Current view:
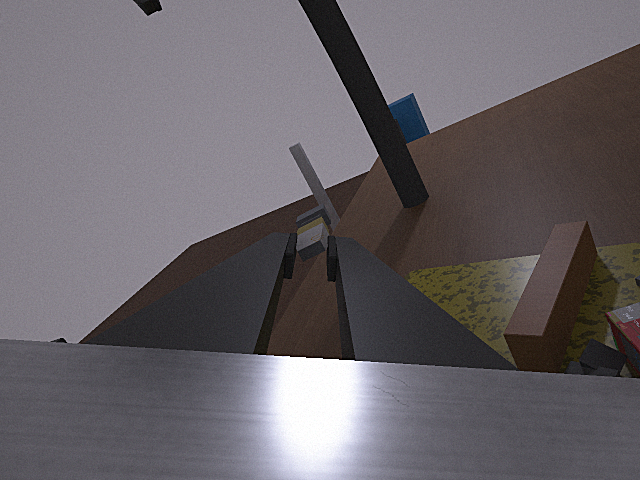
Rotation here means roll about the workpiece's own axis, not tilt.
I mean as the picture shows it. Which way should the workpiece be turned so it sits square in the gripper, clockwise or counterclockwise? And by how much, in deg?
Clockwise, 32°
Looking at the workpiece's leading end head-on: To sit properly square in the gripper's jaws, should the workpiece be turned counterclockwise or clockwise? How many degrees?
Counterclockwise, 32°
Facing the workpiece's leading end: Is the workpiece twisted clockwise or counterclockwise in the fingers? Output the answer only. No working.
Clockwise
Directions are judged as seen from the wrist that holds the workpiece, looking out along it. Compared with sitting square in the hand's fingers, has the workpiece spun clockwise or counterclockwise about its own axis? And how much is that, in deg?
Counterclockwise, 32°
